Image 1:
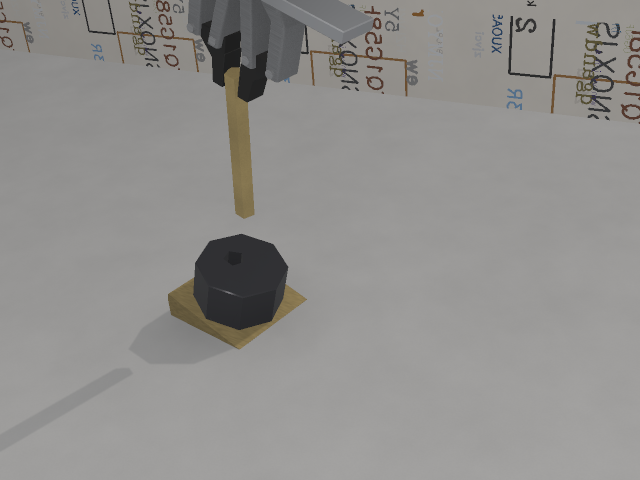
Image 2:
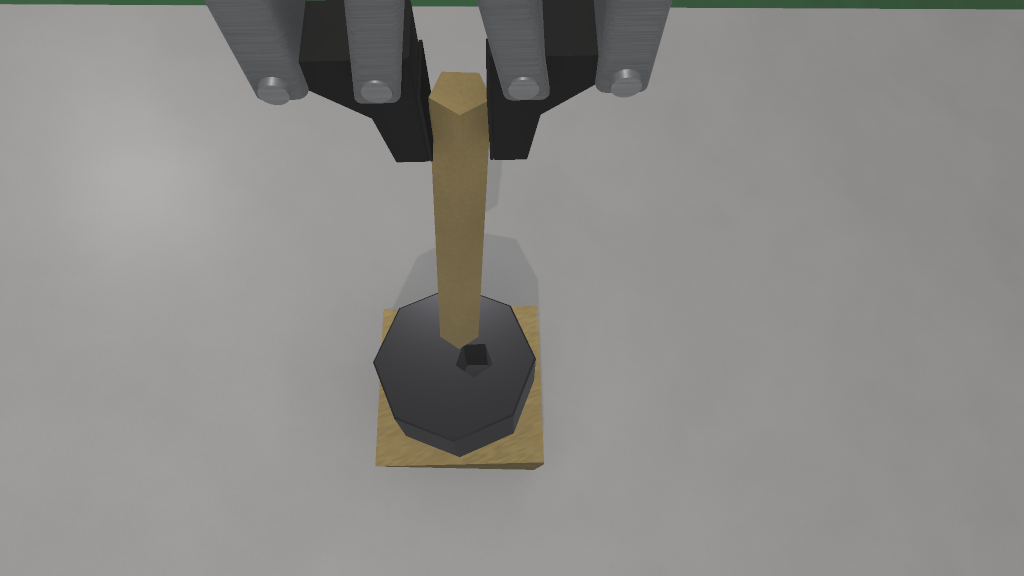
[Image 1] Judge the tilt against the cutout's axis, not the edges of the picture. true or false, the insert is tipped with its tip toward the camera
false
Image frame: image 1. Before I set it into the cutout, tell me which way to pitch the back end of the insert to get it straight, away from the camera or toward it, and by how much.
Away from the camera by 3°
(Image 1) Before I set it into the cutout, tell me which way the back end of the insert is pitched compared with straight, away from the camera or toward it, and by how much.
Toward the camera by 3°
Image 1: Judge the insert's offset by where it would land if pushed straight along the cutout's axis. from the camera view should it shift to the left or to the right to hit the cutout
to the left
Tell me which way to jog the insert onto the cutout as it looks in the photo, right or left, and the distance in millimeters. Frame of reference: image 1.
Left, 3.6 millimeters
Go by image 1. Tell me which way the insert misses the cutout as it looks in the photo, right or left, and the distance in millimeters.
Right, 3.6 millimeters
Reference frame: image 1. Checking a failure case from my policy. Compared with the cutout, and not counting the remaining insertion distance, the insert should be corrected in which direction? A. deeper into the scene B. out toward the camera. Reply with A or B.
B
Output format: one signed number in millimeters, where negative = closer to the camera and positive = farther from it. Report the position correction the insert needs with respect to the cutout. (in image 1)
-0.7
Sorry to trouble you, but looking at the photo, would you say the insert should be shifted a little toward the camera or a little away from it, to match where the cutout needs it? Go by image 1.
toward
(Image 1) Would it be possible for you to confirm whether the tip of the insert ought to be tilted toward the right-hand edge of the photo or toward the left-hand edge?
It ought to be tilted toward the left-hand edge.
